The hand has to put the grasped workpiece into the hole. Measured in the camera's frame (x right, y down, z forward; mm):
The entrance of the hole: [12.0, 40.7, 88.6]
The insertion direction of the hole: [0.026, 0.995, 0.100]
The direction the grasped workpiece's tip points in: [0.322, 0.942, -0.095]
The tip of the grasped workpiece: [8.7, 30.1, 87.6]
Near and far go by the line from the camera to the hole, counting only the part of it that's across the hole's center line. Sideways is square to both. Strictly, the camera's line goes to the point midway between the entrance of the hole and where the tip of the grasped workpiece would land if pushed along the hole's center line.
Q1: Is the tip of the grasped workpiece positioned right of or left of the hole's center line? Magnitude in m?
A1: Left, 0.0031 m
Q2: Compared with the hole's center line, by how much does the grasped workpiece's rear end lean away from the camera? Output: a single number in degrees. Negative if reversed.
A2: 9
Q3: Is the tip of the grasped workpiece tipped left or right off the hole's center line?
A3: Right
